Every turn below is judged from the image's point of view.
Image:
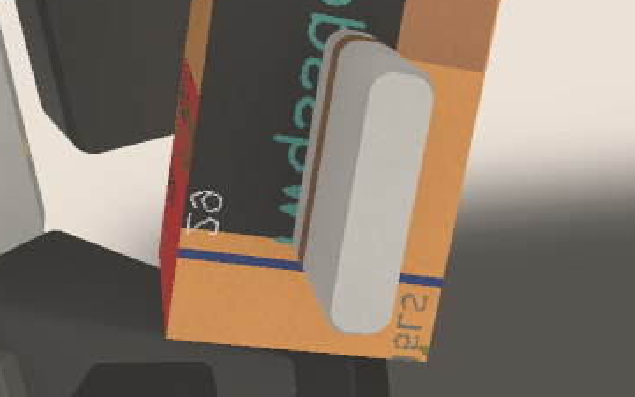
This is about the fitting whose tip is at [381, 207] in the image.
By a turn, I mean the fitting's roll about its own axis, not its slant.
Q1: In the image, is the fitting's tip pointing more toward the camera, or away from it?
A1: Toward
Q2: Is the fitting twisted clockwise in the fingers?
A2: Yes
